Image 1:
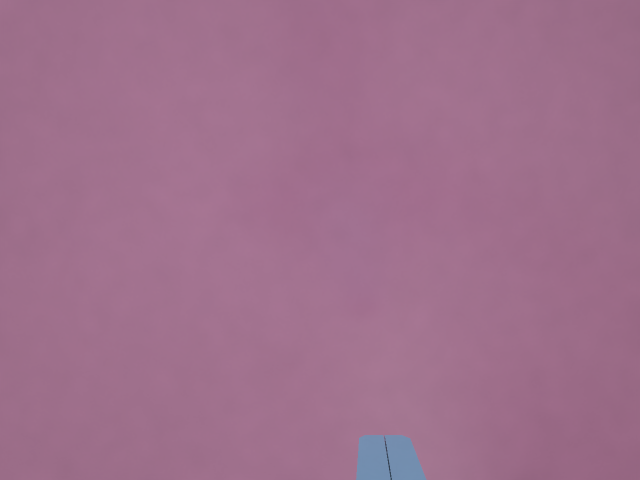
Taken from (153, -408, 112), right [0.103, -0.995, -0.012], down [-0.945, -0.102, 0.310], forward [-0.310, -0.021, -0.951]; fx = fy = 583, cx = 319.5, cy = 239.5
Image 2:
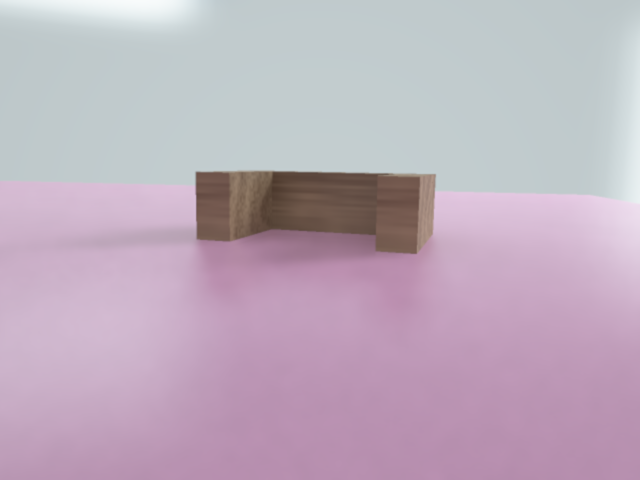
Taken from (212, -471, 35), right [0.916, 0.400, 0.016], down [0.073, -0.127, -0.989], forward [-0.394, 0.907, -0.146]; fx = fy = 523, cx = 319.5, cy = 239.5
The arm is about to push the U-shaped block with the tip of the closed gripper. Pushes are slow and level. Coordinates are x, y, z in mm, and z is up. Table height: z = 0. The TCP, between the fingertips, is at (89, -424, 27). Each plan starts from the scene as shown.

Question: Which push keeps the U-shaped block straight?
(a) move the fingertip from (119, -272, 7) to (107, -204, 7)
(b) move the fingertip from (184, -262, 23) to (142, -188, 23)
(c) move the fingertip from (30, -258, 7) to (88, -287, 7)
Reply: (a)

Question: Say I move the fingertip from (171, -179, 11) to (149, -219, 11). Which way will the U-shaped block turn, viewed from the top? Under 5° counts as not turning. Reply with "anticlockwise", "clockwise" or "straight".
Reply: clockwise

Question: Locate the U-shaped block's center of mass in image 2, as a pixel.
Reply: (327, 203)

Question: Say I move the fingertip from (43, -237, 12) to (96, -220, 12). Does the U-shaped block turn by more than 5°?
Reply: Yes.

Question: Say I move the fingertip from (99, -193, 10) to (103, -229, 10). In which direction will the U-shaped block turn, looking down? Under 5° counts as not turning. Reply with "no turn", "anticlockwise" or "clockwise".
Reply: anticlockwise
